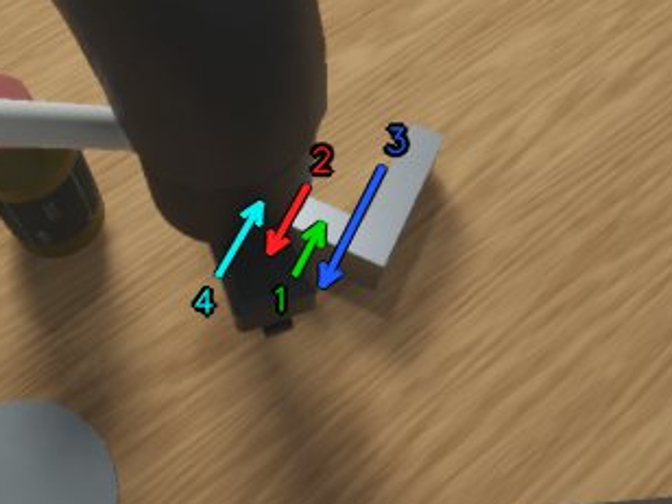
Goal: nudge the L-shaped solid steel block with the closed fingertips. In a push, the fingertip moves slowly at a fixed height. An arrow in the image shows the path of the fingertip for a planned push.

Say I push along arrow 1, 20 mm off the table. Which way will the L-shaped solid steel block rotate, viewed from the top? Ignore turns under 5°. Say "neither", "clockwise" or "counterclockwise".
clockwise

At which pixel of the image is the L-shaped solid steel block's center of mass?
(356, 214)
